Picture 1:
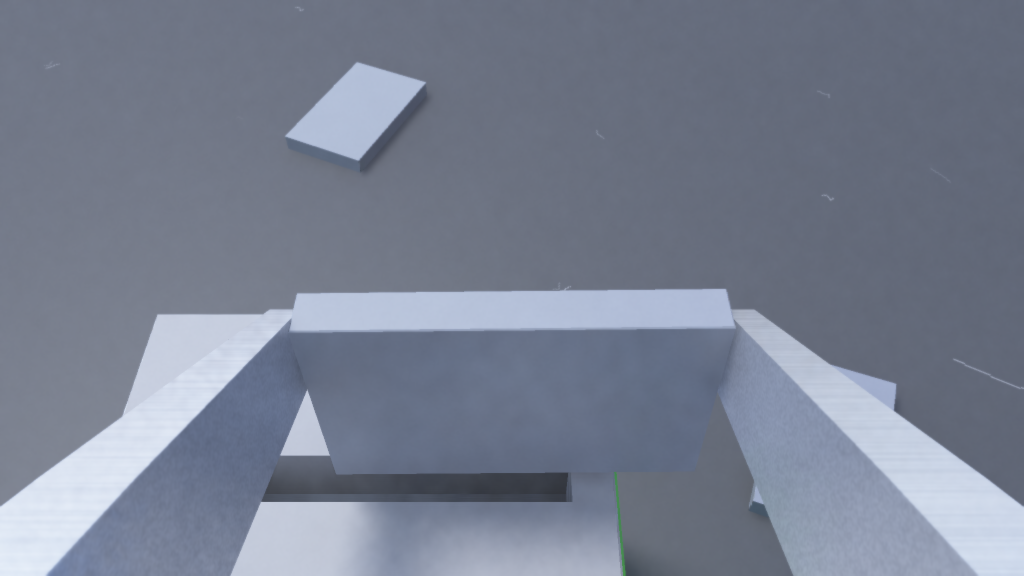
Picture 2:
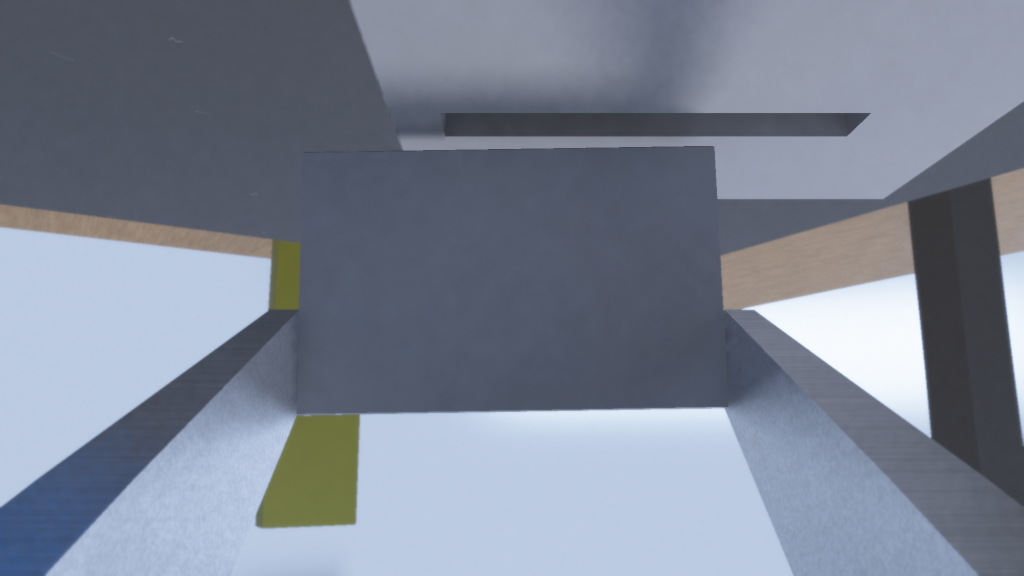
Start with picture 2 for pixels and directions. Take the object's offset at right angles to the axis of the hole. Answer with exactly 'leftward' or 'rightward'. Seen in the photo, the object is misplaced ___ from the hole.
leftward
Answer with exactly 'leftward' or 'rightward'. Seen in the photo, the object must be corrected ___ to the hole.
rightward
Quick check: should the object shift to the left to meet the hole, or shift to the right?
It should shift to the right.
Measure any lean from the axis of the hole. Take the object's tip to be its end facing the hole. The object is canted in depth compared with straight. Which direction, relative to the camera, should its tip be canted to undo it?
Away from the camera
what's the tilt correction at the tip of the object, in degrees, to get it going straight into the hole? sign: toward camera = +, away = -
-3°
